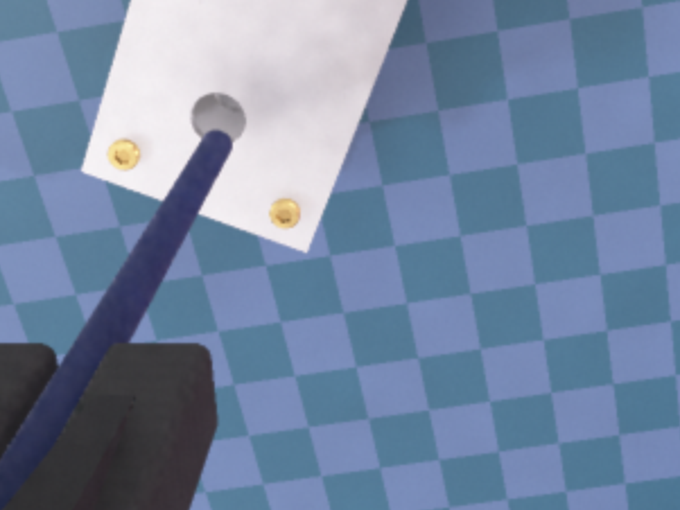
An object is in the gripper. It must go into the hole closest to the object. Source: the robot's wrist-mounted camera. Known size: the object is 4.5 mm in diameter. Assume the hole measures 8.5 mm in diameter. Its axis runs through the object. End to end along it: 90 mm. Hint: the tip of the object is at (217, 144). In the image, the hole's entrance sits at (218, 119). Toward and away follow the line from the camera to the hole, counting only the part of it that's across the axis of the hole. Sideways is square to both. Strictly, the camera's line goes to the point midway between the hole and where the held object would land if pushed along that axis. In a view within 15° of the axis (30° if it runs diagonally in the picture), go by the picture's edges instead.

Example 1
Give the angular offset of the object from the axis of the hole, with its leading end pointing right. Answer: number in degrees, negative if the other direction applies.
0

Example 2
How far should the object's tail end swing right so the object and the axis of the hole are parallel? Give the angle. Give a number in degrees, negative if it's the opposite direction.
0

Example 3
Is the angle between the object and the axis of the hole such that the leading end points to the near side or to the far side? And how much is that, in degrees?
0 degrees

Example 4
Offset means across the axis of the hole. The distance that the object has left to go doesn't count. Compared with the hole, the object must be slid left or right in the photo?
Left

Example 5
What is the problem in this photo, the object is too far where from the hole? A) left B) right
B

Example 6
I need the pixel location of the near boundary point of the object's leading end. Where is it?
(224, 132)

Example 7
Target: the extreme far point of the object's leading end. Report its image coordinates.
(209, 156)

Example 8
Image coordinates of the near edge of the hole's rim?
(231, 97)

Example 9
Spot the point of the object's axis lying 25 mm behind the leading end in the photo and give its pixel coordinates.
(176, 214)

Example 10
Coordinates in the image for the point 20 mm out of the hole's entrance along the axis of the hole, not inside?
(188, 166)

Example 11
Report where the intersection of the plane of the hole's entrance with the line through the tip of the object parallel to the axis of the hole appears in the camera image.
(228, 124)

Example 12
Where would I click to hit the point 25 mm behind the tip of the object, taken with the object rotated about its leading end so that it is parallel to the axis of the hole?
(176, 213)

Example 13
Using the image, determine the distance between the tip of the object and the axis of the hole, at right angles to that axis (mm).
2
